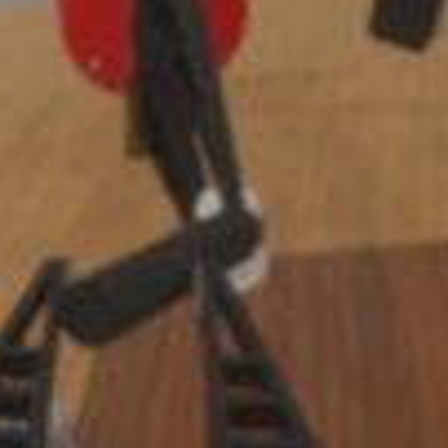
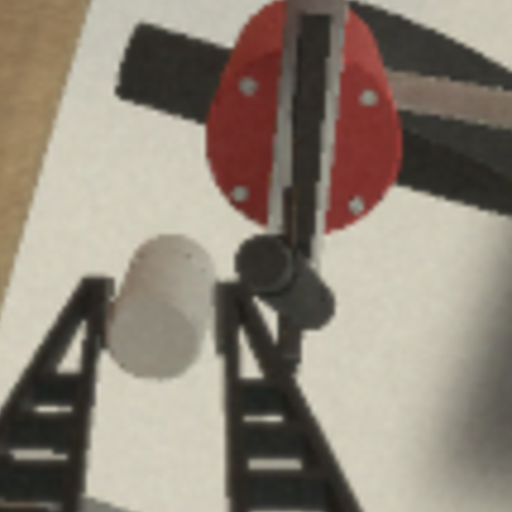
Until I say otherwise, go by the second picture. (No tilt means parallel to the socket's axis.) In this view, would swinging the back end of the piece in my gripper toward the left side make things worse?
No
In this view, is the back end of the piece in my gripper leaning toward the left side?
No
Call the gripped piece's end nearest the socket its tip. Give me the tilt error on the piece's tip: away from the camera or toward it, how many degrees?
Toward the camera, 30°
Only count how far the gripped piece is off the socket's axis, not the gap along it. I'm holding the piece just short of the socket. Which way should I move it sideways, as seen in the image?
Left.
